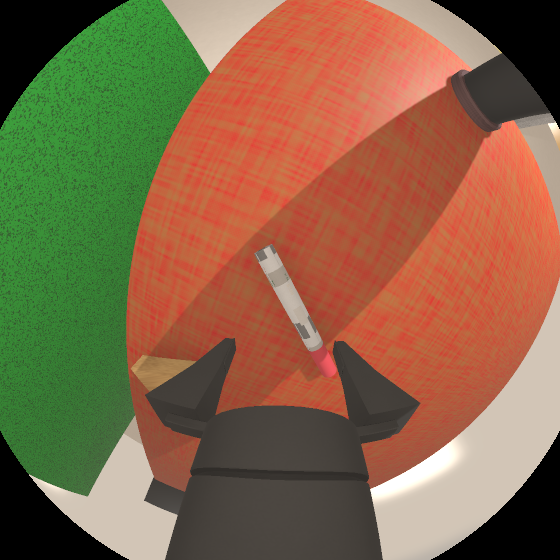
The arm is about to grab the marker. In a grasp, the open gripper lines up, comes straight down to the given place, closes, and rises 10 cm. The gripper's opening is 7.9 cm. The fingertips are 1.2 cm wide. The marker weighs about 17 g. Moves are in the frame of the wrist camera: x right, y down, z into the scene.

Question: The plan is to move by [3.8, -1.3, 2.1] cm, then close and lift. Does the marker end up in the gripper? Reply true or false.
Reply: true

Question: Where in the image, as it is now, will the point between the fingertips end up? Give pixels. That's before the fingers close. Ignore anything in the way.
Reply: [326, 323]

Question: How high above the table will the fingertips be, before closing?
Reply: 0.6 cm

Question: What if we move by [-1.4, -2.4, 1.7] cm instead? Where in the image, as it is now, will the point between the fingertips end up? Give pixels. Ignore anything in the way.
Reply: [267, 313]

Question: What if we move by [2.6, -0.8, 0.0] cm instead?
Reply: [317, 336]
